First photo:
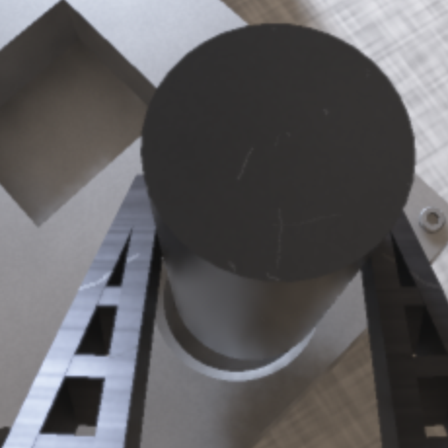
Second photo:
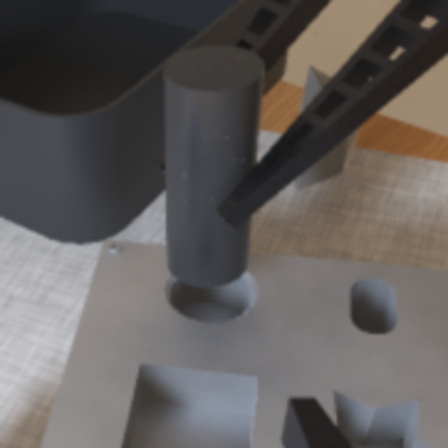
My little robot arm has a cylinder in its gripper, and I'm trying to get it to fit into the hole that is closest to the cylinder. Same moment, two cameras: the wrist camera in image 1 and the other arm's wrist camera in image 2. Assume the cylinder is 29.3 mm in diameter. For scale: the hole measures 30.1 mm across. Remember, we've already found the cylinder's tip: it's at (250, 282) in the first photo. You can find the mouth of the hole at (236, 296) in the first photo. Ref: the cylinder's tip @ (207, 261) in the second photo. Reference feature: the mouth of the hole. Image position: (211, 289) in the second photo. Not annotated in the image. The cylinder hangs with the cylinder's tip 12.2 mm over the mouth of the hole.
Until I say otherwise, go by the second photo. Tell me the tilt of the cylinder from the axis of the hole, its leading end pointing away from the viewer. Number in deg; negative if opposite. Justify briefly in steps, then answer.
Leading end at (207, 261)
50 mm back along its center line: (211, 136)
If it were straight, that would be at (215, 140)
The difference has a component of 4.6 px away from the viewer
At about 1.82 px/mm, that's 4.6 / 1.82 = 2.5 mm
Its back end leans asin(2.5 / 50) = 3° that way, so its leading end points toward the viewer
Final answer: -3
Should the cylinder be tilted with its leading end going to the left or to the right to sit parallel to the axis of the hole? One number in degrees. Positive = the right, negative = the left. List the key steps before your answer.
Leading end at (207, 261)
50 mm back along its center line: (211, 136)
If it were straight, that would be at (215, 140)
The difference has a component of 3.8 px to the left
At about 3.24 px/mm, that's 3.8 / 3.24 = 1.2 mm
Its back end leans asin(1.2 / 50) = 1° that way, so its leading end points to the right
Final answer: -1
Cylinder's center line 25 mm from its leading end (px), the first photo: (257, 251)
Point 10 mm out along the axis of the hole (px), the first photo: (235, 286)
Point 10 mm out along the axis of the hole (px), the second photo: (212, 269)
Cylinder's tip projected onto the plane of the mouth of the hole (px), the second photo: (205, 285)
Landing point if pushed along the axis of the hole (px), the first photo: (251, 295)
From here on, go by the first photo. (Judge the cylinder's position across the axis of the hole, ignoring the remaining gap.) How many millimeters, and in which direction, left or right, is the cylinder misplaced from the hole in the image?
2.9 mm, right
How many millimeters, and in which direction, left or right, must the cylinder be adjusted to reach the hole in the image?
2.9 mm, left
